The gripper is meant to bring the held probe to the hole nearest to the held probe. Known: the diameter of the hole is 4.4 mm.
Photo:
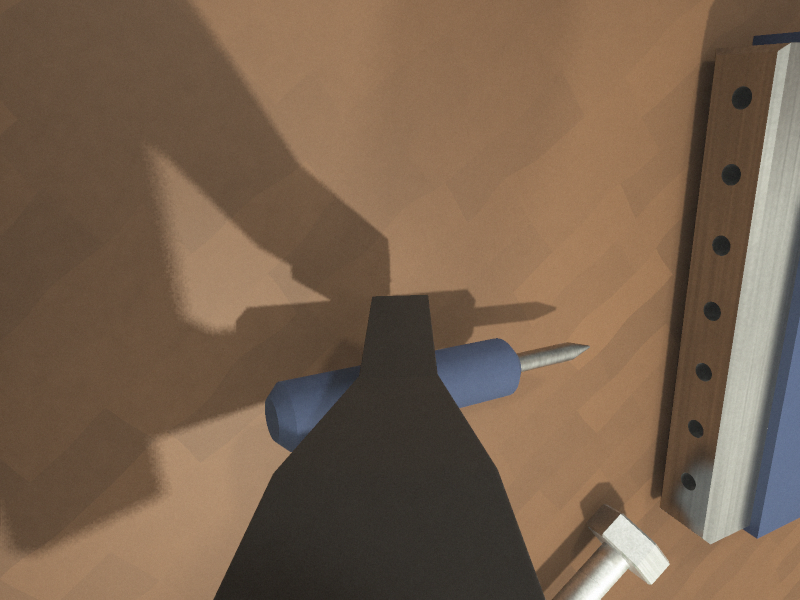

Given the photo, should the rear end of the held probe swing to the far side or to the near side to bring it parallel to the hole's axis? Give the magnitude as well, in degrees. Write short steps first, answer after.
Tip at (588, 346)
50 mm back along its center line: (366, 397)
If it were straight, that would be at (358, 408)
The difference has a component of 9.1 px to the near side
At about 1.83 px/mm, that's 9.1 / 1.83 = 5.0 mm
Its rear end leans asin(5.0 / 50) = 6° that way, so its tip points to the far side
So: Far side, 6 degrees
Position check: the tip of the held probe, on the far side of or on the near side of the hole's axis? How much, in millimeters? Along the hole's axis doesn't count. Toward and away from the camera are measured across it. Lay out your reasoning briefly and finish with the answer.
Tip at (588, 346), hole at (712, 311)
Gap along the axis ≈ 35.1 mm
Pushed straight in, it lands at (710, 313)
Its miss has a component of 2.2 px to the far side
Scale that way ≈ 3.74 px/mm
Offset = 2.2 / 3.74 = 0.6 mm
So: Far side, 0.6 mm
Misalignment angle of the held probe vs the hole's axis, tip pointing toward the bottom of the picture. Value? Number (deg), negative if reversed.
2
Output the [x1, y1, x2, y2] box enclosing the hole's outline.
[703, 301, 720, 321]
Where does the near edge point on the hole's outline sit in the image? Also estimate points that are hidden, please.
(720, 309)
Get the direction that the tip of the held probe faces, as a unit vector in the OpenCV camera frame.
[0.87, -0.13, 0.48]
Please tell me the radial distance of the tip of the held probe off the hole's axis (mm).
0.7 mm
